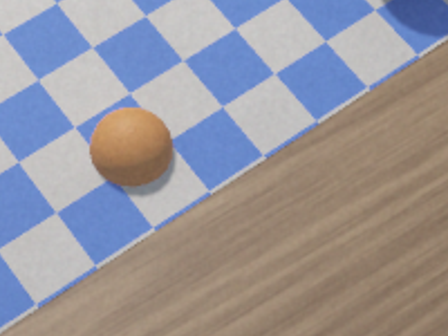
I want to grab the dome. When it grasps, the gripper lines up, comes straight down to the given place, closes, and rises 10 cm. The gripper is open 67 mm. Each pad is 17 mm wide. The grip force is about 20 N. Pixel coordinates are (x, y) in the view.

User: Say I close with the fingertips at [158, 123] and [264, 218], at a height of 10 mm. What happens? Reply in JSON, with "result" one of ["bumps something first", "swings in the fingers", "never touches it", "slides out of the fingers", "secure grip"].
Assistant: {"result": "bumps something first"}
